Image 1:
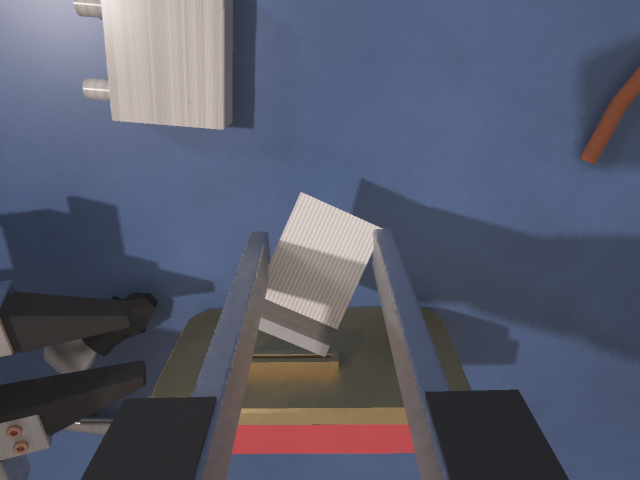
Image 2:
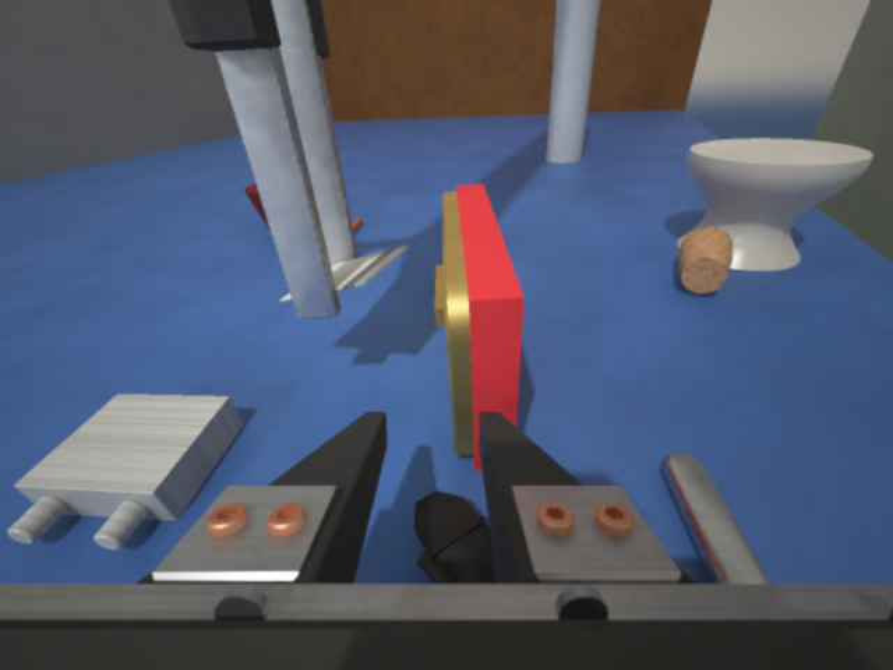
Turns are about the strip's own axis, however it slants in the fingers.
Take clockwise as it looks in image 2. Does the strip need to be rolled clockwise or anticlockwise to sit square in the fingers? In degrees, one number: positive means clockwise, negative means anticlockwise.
-4.8
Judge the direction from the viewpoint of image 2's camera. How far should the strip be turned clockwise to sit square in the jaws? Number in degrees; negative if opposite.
-4.8
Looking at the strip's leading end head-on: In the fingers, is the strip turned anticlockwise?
No
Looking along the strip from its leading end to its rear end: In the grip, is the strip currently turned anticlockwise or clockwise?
Clockwise
